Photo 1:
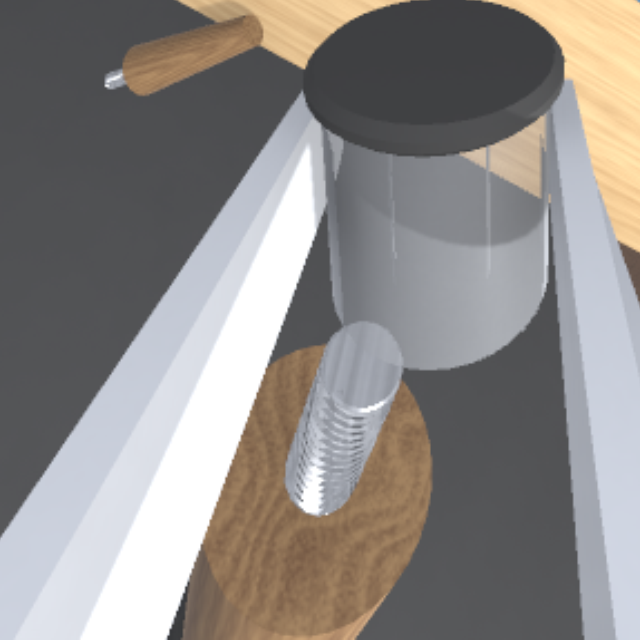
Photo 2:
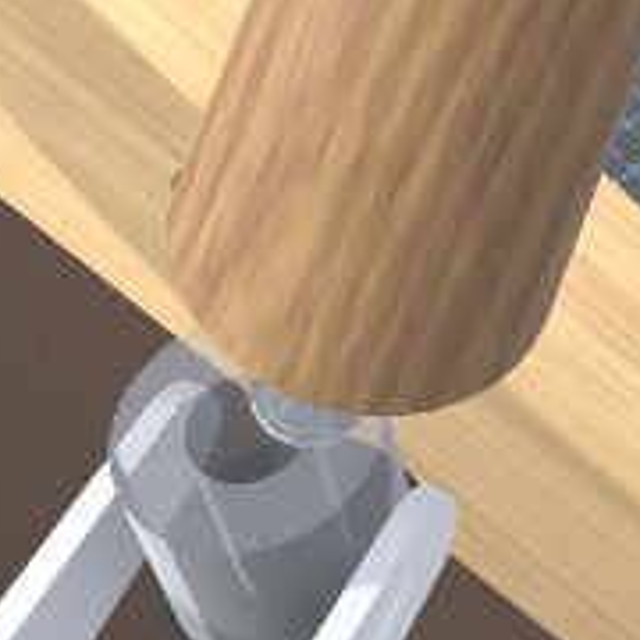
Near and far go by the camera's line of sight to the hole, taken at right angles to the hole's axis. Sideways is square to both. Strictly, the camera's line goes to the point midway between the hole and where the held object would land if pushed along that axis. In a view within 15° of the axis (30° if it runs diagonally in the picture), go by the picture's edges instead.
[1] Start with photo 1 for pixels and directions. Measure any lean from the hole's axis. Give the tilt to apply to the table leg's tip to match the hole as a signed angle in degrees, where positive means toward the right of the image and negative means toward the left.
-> -16°
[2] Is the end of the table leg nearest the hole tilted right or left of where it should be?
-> right
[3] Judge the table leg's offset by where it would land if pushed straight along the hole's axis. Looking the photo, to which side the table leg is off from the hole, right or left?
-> Left
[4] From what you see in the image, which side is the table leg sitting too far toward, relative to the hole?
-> The left
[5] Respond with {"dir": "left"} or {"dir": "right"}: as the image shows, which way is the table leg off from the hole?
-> {"dir": "left"}
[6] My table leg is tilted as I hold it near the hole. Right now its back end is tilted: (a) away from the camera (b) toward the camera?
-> a
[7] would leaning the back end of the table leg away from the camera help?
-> no
